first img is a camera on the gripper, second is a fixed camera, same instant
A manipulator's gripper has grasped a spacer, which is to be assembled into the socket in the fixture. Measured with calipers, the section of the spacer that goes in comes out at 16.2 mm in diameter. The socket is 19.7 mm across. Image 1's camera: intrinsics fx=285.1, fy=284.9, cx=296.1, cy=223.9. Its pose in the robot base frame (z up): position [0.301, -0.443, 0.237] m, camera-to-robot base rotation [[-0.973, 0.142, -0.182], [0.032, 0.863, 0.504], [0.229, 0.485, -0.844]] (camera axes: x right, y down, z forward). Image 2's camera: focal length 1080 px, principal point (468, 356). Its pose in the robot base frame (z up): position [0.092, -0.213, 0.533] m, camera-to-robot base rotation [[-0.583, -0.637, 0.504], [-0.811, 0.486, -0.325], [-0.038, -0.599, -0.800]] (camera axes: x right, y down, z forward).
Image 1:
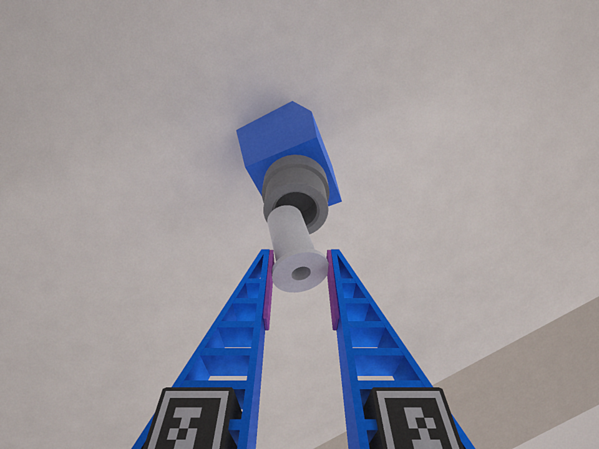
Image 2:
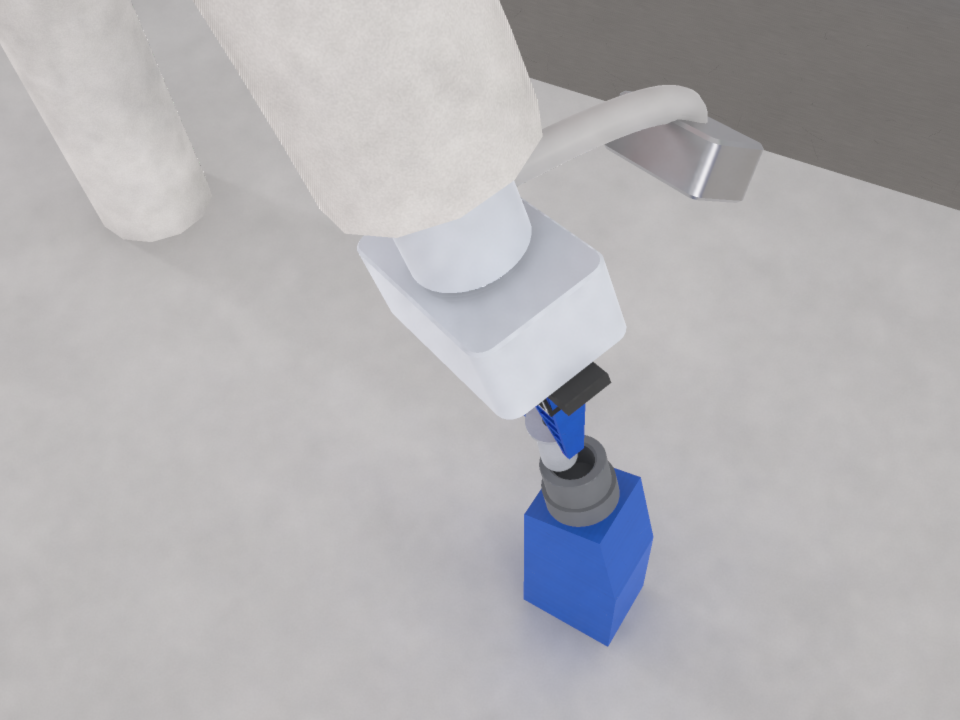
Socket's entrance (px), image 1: (295, 211)
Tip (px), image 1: (284, 219)
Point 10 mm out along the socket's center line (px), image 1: (296, 224)
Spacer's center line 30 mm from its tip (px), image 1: (299, 267)
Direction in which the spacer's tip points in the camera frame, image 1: [-0.21, -0.62, 0.76]
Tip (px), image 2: (559, 454)
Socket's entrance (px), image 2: (572, 460)
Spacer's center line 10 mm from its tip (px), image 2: (556, 444)
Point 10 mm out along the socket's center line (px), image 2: (568, 446)
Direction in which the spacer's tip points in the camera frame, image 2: [0.17, 0.53, 0.83]
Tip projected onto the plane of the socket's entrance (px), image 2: (560, 457)
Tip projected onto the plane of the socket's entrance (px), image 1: (284, 217)

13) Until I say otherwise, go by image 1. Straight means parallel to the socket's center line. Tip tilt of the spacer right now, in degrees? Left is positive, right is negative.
+12°

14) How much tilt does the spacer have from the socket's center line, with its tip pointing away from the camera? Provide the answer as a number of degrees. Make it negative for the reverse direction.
-3

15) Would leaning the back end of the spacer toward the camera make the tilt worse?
No

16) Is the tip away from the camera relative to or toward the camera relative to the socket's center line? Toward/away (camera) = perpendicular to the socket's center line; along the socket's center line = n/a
Away

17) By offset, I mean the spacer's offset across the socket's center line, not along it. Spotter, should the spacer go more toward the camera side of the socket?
Yes

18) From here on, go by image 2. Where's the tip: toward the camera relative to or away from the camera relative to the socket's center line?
Away

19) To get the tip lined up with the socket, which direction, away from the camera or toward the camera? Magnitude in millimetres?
Toward, 3 mm
